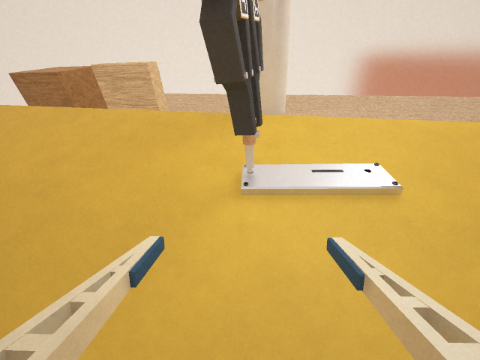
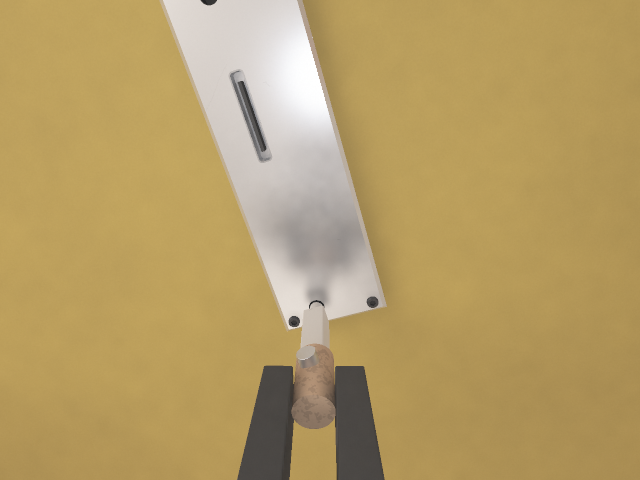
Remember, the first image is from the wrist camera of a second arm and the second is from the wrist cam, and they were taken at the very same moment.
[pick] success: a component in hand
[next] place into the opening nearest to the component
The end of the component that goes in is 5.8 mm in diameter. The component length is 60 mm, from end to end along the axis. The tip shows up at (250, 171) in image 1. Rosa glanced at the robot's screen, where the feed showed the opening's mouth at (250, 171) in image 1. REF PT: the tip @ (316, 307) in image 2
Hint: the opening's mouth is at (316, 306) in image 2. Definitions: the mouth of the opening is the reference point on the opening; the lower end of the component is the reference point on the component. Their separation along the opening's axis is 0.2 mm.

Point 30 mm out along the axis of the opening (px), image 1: (249, 147)
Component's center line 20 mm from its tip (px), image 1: (249, 155)
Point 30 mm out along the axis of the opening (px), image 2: (315, 349)
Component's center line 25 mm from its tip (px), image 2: (315, 341)
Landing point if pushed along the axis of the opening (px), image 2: (316, 307)
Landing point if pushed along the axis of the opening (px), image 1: (250, 171)
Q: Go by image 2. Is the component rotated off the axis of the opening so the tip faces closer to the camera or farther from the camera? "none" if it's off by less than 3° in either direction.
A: none
